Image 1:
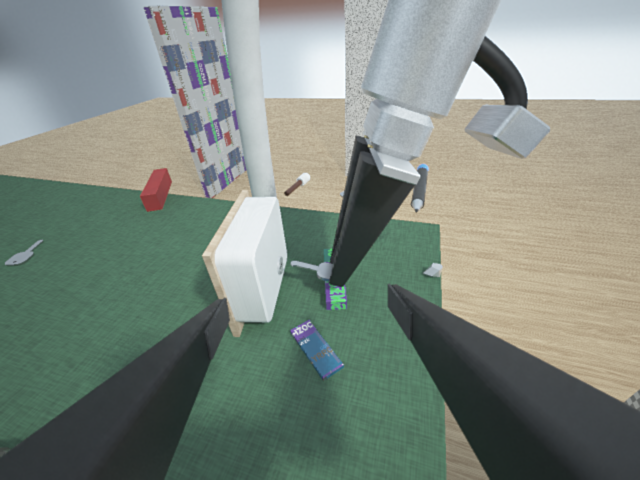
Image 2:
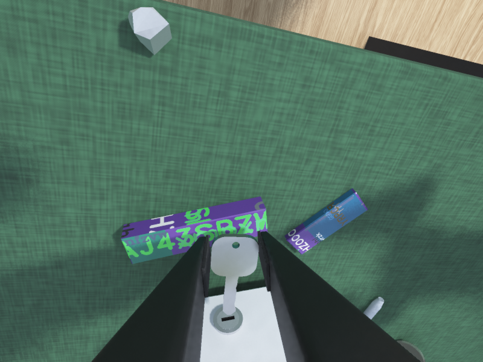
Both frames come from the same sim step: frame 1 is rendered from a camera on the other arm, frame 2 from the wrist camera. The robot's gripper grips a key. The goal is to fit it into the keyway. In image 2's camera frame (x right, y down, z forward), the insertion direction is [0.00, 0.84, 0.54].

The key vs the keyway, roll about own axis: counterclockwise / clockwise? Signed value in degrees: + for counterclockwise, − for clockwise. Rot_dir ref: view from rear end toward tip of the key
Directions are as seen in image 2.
-7
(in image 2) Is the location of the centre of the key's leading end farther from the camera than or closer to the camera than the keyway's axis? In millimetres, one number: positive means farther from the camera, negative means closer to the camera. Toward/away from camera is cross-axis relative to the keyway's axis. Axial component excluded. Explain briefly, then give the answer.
Image 2: tip at (228, 313), keyway at (228, 318)
Image 1: tip at (290, 262), keyway at (281, 265)
Let g be the gap along the axis, d the offset away from image 2's camera, and s the offset to the right in image 2
s ≈ 0.7 mm
In image 2 it looks 2.7 mm out along the axis: 0.54 g + 0.84 d = 2.7
In image 1 it looks 9.5 mm out along the axis: 0.97 g + 0.13 d - 0.18 s = 9.5
Solving: g = 10.4 mm, d = -3.5 mm
Answer: -3.5
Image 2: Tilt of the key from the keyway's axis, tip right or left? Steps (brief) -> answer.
Tip at (228, 313)
50 mm back along its center line: (236, 240)
If it were straight, that would be at (225, 252)
The difference has a component of 11.2 px right
At about 1.96 px/mm, that's 11.2 / 1.96 = 5.7 mm
Its rear end leans asin(5.7 / 50) = 7° that way, so its tip points left
Answer: Left
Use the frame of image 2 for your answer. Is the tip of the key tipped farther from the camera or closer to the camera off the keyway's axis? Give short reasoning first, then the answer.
Tip at (228, 313)
50 mm back along its center line: (236, 240)
If it were straight, that would be at (225, 252)
The difference has a component of 13.7 px farther from the camera
At about 1.41 px/mm, that's 13.7 / 1.41 = 9.7 mm
Its rear end leans asin(9.7 / 50) = 11° that way, so its tip points closer to the camera
Answer: Closer
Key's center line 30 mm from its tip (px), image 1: (320, 270)
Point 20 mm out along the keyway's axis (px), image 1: (300, 265)
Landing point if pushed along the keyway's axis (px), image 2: (229, 323)
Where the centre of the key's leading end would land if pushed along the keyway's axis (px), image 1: (280, 262)
